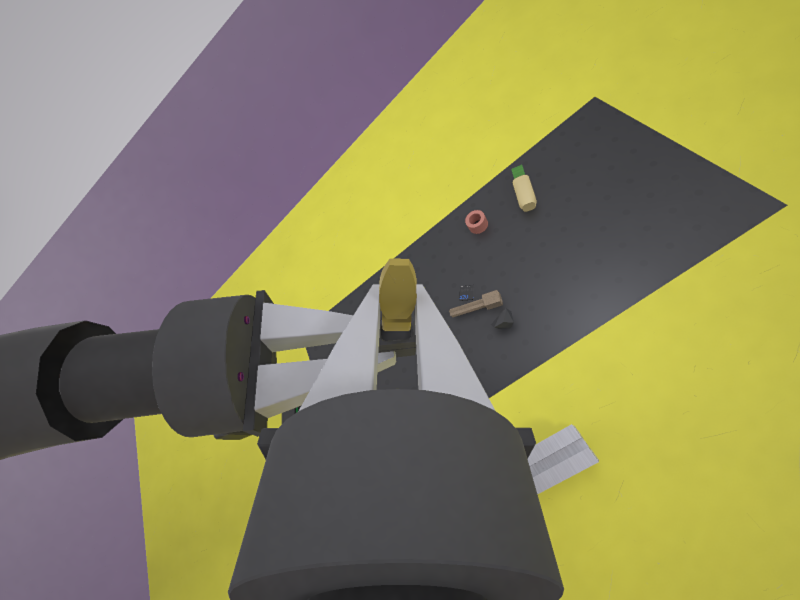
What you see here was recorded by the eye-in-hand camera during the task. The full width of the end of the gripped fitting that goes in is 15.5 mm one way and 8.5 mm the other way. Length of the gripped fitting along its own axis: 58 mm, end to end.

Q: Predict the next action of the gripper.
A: Roll the gripped fitting 7° counterclockwise, as seen from its rear end. Then guide it straight in.

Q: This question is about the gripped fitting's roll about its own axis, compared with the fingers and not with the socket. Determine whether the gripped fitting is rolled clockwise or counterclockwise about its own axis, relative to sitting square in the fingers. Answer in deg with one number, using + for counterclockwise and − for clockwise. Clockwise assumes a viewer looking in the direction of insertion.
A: 0

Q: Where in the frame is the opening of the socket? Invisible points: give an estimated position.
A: (396, 330)

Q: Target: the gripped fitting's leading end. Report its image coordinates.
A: (396, 324)

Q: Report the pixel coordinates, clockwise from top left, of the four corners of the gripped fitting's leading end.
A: (383, 317), (409, 318), (409, 331), (383, 330)

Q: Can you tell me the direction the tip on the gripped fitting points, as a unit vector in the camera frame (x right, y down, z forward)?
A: [-0.03, 0.50, 0.87]

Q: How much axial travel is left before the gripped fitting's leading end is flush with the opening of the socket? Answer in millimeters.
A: 9.4 mm

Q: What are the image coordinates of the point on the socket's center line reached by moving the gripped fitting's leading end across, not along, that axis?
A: (396, 323)

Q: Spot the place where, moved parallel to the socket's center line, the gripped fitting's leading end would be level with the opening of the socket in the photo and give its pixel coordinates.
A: (396, 331)
